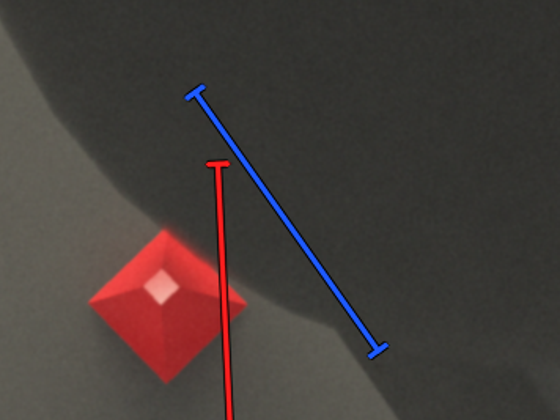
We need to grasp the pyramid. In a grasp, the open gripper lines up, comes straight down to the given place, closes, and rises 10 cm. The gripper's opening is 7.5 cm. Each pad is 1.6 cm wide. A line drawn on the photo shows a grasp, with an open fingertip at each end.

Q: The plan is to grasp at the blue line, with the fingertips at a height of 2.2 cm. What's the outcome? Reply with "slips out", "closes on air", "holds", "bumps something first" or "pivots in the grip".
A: closes on air
